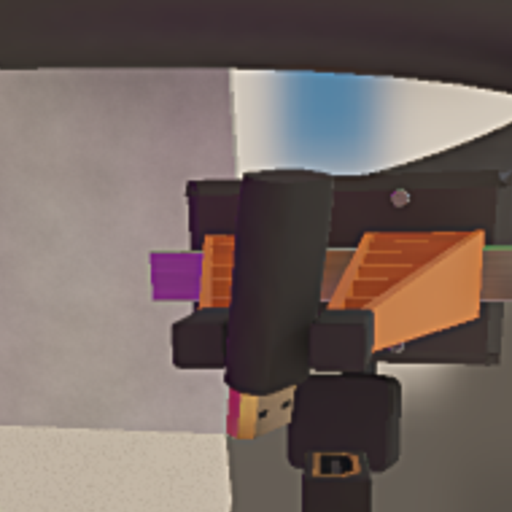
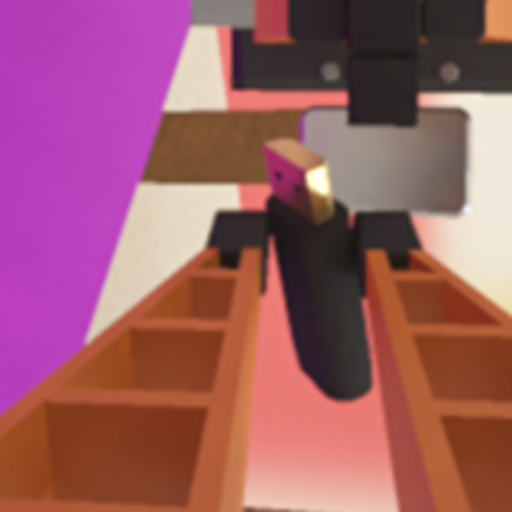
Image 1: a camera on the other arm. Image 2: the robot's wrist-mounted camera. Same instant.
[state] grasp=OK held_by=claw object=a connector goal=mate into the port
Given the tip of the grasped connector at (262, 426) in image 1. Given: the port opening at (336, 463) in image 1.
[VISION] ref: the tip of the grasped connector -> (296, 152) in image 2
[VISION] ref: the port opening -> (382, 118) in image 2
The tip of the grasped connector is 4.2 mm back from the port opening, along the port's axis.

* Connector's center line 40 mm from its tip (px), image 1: (287, 189)
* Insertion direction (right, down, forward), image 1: [0.02, 0.98, 0.20]
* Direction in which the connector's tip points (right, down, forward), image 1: [-0.09, 0.88, 0.47]
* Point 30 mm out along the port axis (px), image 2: (379, 298)
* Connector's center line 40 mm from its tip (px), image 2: (332, 362)
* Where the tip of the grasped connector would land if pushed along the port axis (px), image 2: (296, 125)
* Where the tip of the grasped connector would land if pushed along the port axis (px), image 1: (262, 450)

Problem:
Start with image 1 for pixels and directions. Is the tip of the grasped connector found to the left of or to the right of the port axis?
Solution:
Left

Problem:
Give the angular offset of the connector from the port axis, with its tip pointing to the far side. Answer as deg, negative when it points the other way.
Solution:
16

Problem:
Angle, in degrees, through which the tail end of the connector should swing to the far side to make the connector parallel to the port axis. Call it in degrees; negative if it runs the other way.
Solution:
16

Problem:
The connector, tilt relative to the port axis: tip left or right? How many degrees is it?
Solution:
Left, 7°

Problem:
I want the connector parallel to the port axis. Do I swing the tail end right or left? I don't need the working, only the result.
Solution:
Left

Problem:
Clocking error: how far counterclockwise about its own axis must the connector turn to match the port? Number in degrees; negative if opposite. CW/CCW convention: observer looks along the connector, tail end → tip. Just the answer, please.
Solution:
36

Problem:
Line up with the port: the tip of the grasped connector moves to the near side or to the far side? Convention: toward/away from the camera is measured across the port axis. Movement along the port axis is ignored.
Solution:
Near side

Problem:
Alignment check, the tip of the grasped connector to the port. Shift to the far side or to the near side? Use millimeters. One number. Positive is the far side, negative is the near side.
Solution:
-10.4
